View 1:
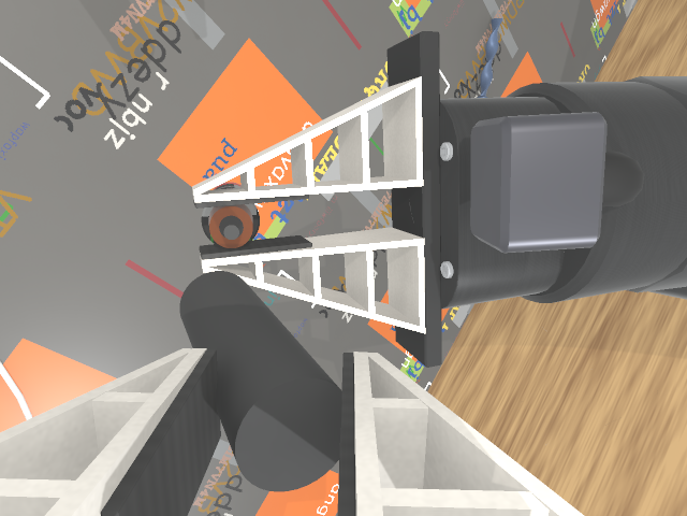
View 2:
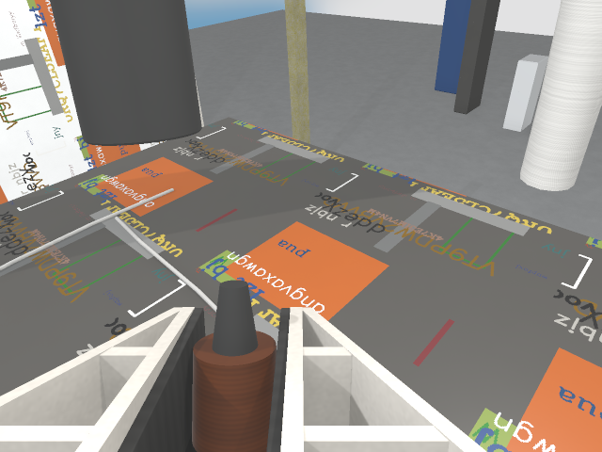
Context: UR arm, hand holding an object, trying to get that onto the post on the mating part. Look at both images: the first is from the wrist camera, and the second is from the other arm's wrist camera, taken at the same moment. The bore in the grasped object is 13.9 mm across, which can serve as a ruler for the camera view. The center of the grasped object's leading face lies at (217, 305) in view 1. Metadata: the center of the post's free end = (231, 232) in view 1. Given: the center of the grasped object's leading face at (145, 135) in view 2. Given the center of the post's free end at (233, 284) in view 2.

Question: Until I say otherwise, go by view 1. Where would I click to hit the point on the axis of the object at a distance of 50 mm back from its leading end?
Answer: (292, 429)
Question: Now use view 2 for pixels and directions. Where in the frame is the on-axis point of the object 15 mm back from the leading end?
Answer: (123, 16)
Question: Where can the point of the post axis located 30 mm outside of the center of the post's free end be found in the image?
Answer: (228, 54)
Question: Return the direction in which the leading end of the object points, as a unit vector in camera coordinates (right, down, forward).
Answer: [0.06, 0.93, 0.37]
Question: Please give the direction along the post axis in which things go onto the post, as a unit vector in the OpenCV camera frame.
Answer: [0.00, 0.99, 0.17]
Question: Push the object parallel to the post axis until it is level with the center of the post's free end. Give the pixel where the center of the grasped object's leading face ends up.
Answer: (152, 274)
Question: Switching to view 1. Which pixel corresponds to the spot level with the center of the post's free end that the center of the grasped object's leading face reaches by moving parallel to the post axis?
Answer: (218, 282)
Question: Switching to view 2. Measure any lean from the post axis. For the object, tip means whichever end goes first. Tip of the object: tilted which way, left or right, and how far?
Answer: 6.3° to the right
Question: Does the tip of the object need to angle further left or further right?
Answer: Further left
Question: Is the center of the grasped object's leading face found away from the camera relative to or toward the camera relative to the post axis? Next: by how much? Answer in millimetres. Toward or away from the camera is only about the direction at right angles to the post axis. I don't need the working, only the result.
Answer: away, 7.5 mm
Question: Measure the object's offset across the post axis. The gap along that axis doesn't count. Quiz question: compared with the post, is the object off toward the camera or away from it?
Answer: Away from it
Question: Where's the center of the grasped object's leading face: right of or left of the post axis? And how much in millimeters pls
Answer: left, 11.1 mm
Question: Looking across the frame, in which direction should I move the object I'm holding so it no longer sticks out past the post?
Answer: To the right.
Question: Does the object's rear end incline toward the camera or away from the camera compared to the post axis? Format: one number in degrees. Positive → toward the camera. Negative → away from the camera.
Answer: 10.6
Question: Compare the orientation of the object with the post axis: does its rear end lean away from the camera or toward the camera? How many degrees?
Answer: toward, 10.6°
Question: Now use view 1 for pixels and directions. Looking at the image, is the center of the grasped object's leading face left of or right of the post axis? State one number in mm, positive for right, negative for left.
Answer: -3.8
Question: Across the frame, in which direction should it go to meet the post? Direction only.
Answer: right
